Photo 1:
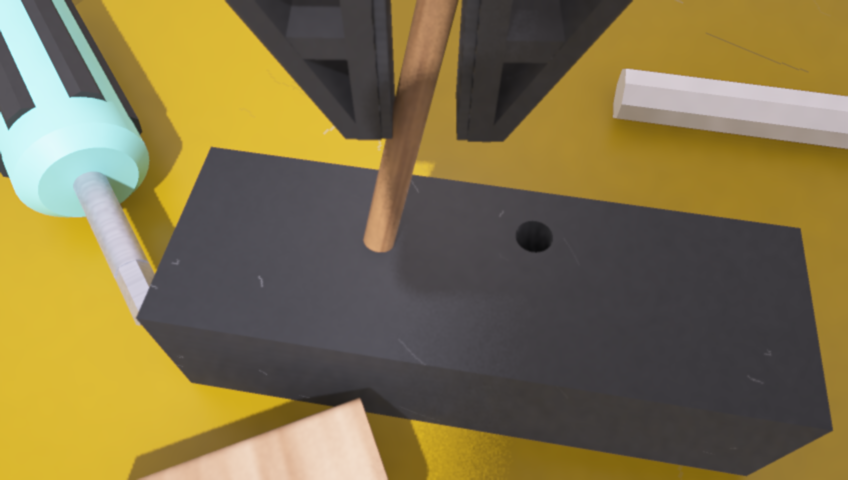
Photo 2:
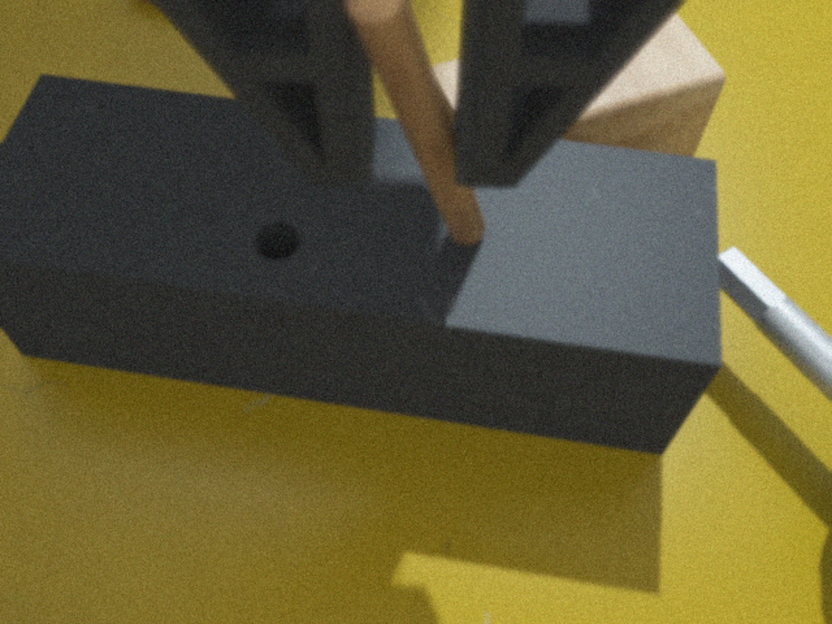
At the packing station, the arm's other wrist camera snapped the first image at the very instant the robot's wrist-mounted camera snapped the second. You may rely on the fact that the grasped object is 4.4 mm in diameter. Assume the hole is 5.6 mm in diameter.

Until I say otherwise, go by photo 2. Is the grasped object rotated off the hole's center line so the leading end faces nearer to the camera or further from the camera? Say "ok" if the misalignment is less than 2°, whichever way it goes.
further
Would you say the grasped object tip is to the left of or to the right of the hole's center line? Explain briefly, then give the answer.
Leading end at (467, 227), hole at (277, 241)
Gap along the axis ≈ 0.9 mm
Pushed straight in, it lands at (466, 232)
Its miss has a component of 189.3 px to the right
Scale that way ≈ 8.26 px/mm
Offset = 189.3 / 8.26 = 22.9 mm
So: right
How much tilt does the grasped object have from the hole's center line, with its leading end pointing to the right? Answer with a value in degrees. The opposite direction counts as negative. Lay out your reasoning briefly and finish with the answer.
Leading end at (467, 227)
30 mm back along its center line: (416, 99)
If it were straight, that would be at (487, 25)
The difference has a component of 77.4 px to the left
At about 11.16 px/mm, that's 77.4 / 11.16 = 6.9 mm
Its back end leans asin(6.9 / 30) = 13° that way, so its leading end points to the right
So: 13
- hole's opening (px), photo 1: (534, 236)
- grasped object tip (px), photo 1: (378, 241)
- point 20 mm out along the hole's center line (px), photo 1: (558, 149)
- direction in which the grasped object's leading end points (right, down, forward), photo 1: [-0.22, 0.72, 0.66]
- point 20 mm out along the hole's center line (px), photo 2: (251, 121)
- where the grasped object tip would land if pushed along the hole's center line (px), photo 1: (379, 244)
